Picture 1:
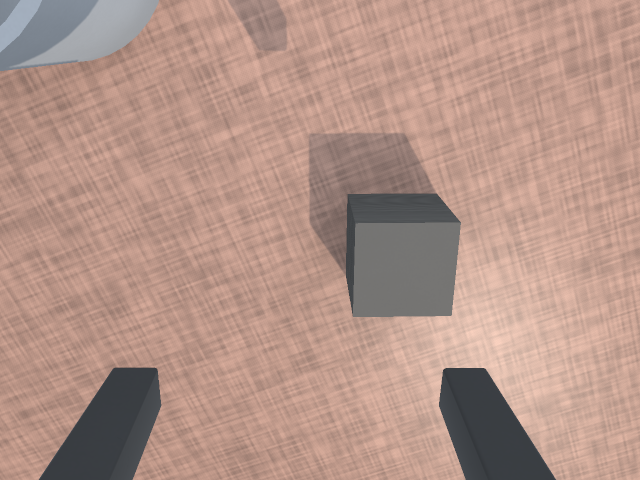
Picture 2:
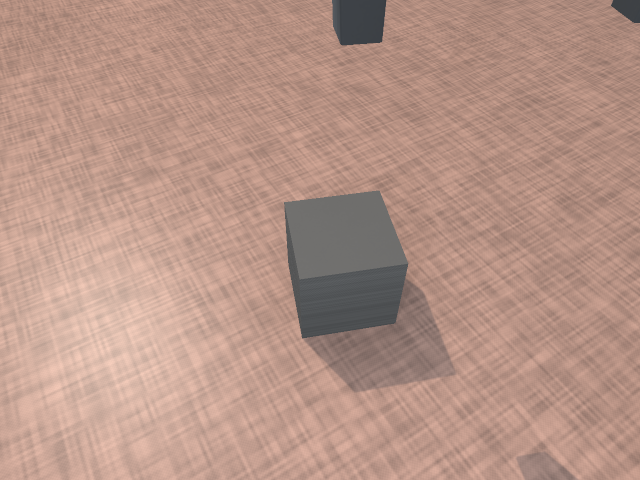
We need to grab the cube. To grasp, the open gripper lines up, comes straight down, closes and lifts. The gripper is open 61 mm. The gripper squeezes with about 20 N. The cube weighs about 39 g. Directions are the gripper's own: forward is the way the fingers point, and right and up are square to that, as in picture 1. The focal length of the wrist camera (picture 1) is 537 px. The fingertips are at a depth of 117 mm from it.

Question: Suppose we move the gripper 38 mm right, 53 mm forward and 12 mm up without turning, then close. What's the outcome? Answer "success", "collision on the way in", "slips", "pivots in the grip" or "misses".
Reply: misses

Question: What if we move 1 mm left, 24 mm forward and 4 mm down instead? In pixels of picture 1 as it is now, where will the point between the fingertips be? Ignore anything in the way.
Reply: (298, 343)

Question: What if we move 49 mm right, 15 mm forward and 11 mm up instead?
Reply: (505, 311)
